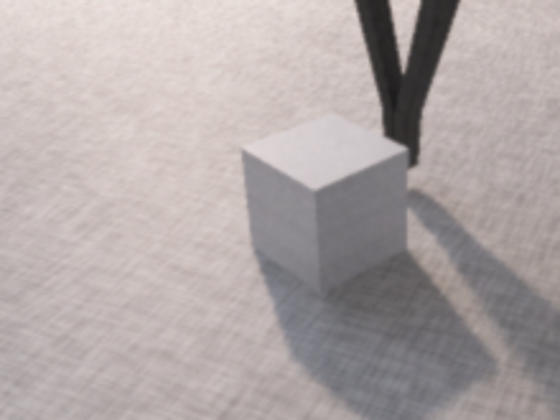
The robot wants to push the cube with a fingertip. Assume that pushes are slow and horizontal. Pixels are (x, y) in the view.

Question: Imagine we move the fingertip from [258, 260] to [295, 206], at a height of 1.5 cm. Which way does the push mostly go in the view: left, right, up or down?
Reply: up

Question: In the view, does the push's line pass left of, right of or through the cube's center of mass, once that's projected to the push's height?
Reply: Left of it

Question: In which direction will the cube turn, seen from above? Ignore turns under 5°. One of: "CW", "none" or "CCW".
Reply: CW
